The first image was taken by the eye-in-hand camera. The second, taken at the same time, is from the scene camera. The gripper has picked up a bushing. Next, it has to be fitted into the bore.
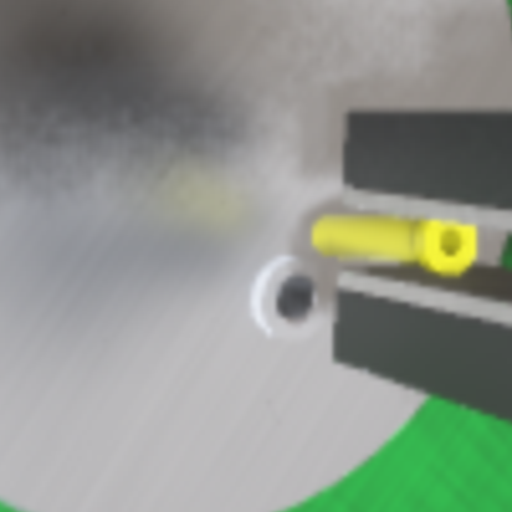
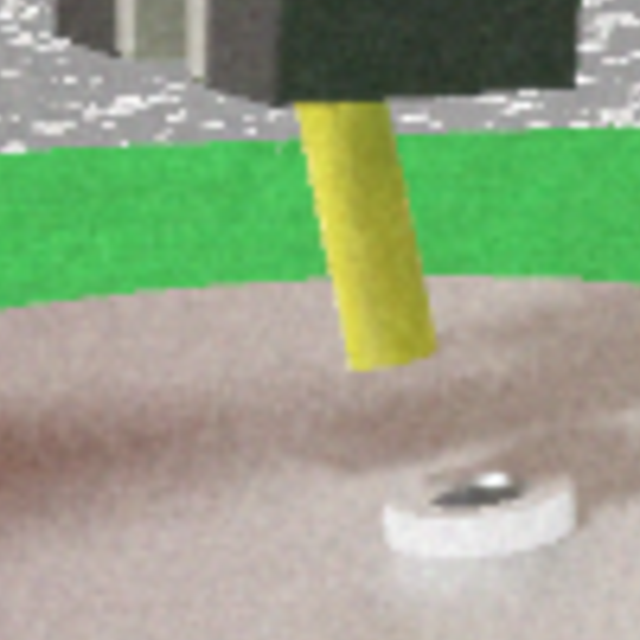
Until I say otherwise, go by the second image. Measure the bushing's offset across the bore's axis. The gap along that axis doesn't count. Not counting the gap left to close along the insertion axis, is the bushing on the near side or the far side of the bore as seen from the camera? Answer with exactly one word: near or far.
far
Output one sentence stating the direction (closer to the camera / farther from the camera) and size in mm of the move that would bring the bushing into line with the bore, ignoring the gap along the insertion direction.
Move it 9.4 mm closer to the camera.
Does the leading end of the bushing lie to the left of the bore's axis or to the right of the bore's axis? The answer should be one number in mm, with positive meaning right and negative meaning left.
-4.6
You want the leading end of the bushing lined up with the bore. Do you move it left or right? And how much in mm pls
4.6 mm right
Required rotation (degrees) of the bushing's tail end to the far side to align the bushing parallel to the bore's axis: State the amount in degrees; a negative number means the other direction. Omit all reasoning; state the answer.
-3
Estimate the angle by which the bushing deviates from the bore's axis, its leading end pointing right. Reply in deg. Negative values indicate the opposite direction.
6
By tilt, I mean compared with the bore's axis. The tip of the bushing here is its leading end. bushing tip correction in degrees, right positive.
-6
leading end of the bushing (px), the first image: (330, 235)
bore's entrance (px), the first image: (297, 299)
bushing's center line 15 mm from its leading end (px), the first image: (387, 238)
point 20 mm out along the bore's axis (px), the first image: (377, 324)
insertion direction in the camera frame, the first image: [-0.64, -0.08, 0.77]
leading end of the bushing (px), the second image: (394, 357)
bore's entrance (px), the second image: (477, 491)
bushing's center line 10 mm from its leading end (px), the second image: (364, 212)
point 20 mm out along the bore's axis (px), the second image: (448, 196)
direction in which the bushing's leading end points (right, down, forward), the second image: [0.20, 0.96, 0.19]
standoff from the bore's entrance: 7.2 mm
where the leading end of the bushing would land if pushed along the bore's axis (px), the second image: (405, 460)
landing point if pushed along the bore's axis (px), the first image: (302, 229)
